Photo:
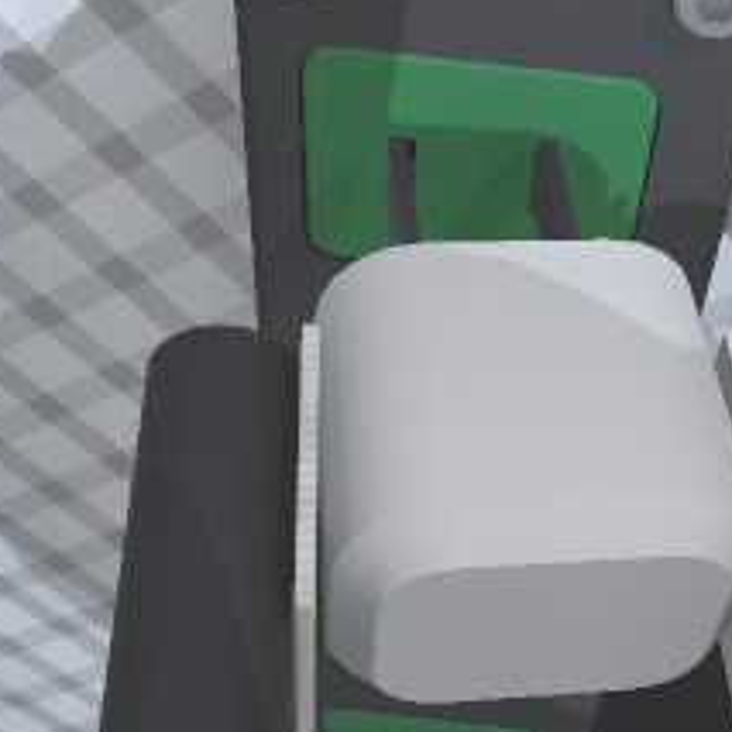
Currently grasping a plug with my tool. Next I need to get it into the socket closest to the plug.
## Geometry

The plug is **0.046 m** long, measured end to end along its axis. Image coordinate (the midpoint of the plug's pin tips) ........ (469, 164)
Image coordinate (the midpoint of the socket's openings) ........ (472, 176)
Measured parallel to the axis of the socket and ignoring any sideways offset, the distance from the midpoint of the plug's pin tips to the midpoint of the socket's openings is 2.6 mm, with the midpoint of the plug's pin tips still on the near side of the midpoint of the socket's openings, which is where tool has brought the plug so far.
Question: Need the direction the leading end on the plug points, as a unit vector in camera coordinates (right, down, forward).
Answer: [-0.13, -0.73, 0.67]
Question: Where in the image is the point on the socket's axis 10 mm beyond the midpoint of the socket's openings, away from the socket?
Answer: (461, 253)
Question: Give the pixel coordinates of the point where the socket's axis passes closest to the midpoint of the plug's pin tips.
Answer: (470, 195)
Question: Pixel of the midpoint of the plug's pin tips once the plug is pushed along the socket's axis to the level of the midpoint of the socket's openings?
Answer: (472, 145)
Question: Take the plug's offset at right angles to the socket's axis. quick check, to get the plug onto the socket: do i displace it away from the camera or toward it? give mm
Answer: away from the camera, 3.5 mm
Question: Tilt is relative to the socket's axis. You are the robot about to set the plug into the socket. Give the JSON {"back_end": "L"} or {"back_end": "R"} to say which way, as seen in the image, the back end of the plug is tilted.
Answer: {"back_end": "R"}
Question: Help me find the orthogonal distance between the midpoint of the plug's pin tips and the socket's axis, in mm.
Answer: 3.5 mm
